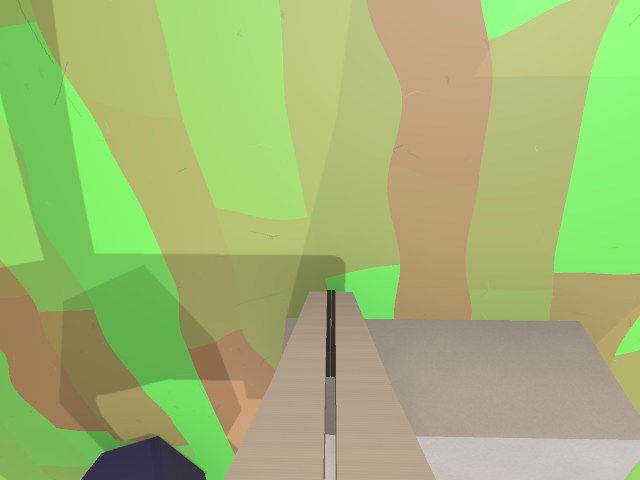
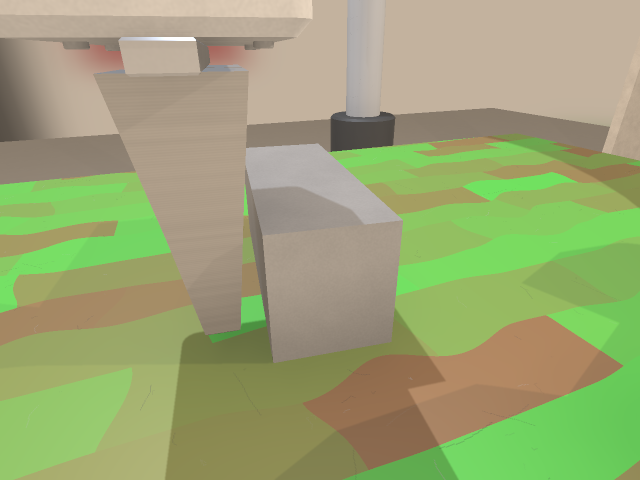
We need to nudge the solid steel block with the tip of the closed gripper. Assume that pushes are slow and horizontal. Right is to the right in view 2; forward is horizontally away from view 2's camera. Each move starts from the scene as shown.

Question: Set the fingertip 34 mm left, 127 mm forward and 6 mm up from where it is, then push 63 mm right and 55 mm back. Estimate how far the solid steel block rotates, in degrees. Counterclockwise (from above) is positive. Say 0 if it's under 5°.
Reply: -17

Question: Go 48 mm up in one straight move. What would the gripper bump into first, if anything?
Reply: Nothing

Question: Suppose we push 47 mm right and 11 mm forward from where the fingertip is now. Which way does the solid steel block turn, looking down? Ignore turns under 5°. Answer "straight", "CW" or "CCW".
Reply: CCW

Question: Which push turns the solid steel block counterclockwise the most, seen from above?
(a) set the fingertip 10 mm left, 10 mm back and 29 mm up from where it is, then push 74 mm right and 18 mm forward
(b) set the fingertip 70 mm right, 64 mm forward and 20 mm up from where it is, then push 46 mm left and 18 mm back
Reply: (a)

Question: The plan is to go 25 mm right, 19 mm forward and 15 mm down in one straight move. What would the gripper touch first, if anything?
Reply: The solid steel block

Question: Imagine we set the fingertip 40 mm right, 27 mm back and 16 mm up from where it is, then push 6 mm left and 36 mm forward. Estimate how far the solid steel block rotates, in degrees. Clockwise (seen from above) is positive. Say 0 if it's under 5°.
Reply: 0

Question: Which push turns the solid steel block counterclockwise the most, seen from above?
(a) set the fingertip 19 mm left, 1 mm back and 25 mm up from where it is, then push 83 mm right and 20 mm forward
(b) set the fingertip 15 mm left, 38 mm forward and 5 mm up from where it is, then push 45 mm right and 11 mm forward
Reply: (a)

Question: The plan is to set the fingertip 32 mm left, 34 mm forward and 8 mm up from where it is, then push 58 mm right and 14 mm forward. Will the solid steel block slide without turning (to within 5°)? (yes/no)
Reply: yes

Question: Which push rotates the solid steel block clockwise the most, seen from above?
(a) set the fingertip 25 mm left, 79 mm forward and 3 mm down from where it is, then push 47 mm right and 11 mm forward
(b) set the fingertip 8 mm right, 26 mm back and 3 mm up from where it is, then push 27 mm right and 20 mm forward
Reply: (a)
